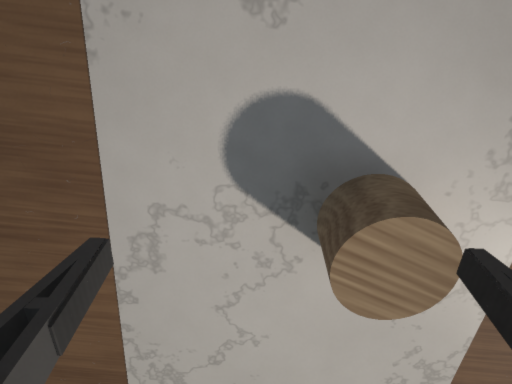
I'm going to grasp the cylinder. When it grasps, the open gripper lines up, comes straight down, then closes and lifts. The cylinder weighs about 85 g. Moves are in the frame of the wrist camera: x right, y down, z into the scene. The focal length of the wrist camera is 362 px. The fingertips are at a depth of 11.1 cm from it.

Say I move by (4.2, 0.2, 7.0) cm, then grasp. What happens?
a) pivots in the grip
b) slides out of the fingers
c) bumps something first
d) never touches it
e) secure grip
e

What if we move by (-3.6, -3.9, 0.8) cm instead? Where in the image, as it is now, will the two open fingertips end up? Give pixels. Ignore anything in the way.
(14, 127) and (337, 136)
